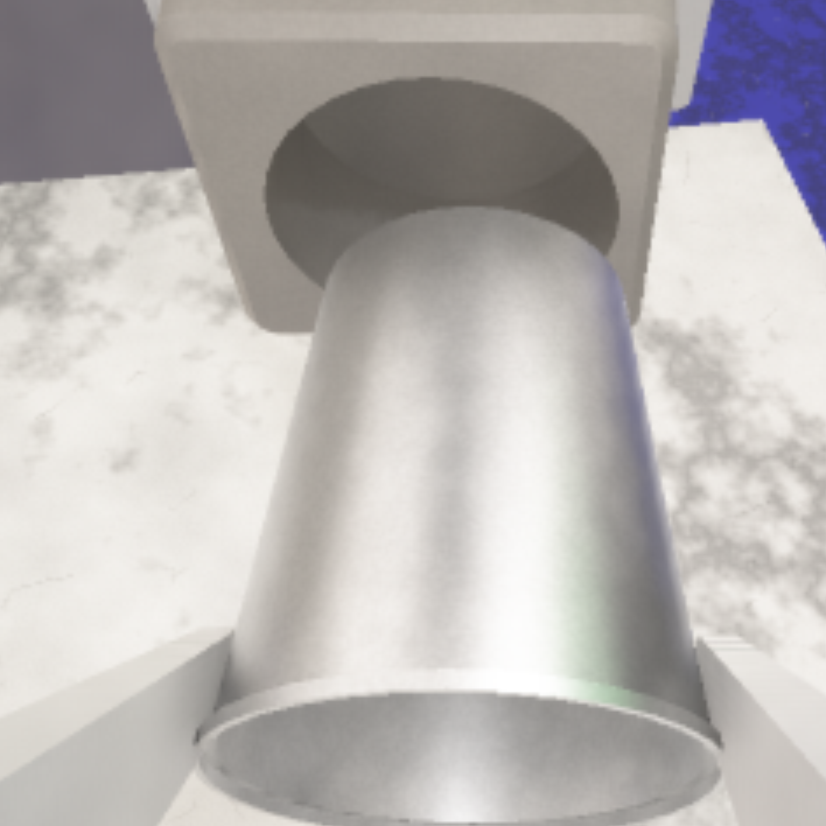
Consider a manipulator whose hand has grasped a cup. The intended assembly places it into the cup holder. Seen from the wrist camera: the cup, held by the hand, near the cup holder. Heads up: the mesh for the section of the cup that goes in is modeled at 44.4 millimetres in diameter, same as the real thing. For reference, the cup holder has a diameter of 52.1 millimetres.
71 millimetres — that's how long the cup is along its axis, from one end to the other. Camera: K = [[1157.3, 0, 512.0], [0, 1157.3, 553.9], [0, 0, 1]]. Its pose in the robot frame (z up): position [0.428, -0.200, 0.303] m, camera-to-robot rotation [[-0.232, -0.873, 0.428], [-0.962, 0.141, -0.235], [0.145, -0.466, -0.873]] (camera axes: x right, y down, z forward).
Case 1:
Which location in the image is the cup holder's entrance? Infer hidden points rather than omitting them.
[442, 219]
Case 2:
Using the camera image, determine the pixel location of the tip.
[475, 313]
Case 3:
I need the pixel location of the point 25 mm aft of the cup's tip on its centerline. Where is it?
[471, 457]
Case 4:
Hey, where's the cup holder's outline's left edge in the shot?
[265, 208]
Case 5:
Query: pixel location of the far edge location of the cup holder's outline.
[439, 327]
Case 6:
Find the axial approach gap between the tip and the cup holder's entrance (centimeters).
1.20
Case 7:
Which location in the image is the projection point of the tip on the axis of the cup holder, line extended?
[439, 284]
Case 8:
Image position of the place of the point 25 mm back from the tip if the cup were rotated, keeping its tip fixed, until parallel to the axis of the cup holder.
[469, 458]
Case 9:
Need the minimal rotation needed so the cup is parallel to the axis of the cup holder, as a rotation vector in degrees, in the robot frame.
[0, -1, 0]
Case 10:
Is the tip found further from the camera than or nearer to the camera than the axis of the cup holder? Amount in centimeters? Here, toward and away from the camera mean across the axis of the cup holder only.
0.62 cm further
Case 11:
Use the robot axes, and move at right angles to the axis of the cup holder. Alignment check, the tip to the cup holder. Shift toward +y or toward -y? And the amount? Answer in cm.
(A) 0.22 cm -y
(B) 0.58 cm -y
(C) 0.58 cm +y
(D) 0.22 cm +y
C
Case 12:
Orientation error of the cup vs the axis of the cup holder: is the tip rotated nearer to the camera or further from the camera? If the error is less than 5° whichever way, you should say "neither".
neither
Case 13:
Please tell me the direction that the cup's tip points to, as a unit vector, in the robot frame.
[0.97, -0.24, 0.03]
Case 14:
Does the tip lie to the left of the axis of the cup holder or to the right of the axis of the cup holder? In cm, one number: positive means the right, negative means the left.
0.55
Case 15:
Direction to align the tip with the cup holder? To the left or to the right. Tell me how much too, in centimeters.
0.55 cm left
